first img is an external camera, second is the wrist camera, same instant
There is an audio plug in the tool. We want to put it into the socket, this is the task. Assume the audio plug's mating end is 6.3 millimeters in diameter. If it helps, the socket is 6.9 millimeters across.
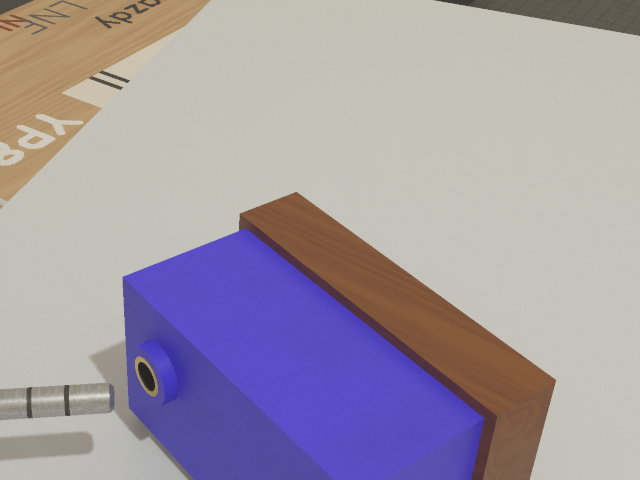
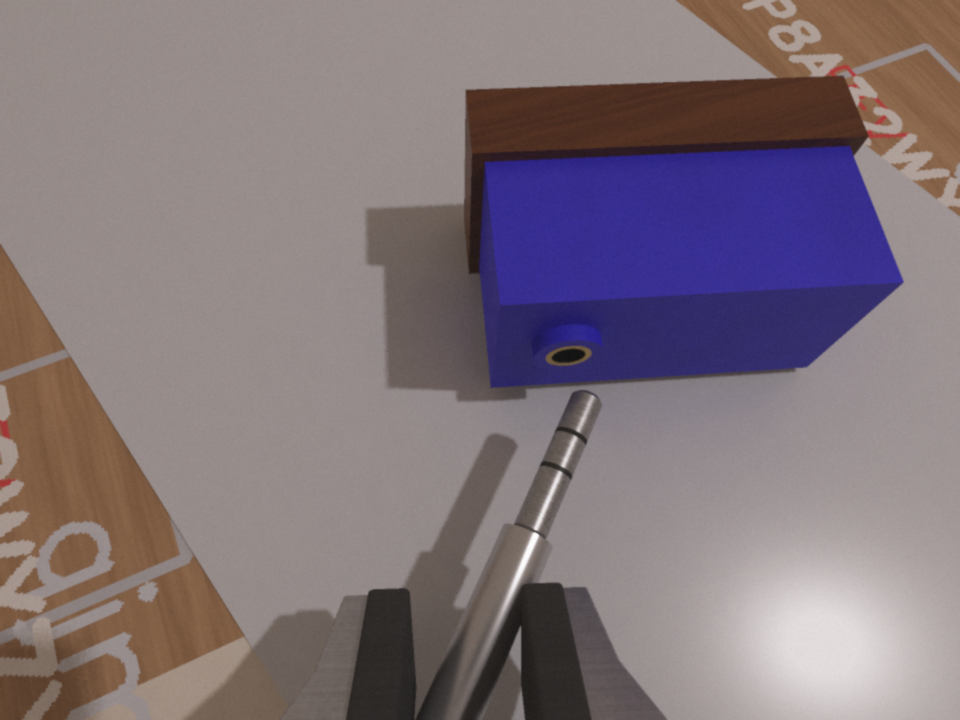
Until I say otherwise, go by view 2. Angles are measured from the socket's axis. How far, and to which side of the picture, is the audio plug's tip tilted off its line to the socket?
29.0° to the right
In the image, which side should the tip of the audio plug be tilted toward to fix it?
Left
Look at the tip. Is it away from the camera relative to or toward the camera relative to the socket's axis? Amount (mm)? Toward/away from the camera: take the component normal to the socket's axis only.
0 mm
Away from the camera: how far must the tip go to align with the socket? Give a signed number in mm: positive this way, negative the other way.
0
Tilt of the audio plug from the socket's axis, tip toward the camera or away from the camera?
Away
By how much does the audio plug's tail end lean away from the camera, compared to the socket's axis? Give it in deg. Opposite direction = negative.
-7.5
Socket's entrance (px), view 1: (146, 376)
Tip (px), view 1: (114, 397)
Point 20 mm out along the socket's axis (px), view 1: (62, 415)
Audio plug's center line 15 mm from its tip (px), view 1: (40, 402)
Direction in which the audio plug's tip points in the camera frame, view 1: [0.98, -0.04, 0.18]
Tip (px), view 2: (588, 396)
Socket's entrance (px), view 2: (568, 355)
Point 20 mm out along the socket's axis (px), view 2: (582, 450)
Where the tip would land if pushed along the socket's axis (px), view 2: (581, 352)
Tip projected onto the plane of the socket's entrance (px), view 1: (152, 379)
